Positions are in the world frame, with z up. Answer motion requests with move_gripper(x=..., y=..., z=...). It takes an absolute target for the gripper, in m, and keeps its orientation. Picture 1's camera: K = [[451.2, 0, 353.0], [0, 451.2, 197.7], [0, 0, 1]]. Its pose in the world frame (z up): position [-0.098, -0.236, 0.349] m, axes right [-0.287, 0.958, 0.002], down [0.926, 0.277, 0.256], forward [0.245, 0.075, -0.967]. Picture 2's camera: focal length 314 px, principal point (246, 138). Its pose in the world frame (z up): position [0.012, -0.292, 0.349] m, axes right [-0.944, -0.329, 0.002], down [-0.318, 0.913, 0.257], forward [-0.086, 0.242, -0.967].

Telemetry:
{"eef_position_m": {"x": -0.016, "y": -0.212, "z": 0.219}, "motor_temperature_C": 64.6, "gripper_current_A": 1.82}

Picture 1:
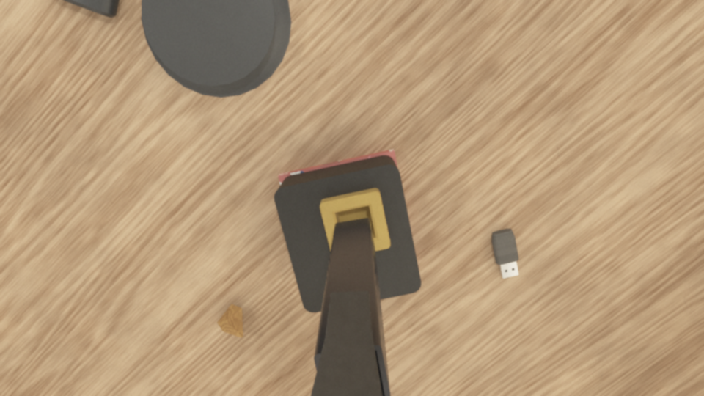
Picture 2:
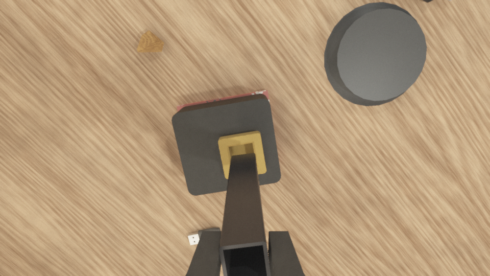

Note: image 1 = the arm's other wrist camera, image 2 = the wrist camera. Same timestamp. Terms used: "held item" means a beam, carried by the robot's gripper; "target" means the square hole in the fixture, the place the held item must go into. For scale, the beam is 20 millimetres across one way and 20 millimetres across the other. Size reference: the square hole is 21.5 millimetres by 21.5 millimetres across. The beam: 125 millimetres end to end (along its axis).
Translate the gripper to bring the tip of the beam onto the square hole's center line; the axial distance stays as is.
move_gripper(x=-0.014, y=-0.211, z=0.219)
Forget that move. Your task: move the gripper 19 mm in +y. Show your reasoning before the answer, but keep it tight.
Now at {"x": -0.016, "y": -0.212, "z": 0.219}
Move by {"x": 0.000, "y": 0.019, "z": 0.000}
x: -0.016 + 0.000 = -0.016
y: -0.212 + 0.019 = -0.193
z: 0.219 + 0.000 = 0.219
Final answer: move_gripper(x=-0.016, y=-0.193, z=0.219)
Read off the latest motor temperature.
64.6 C
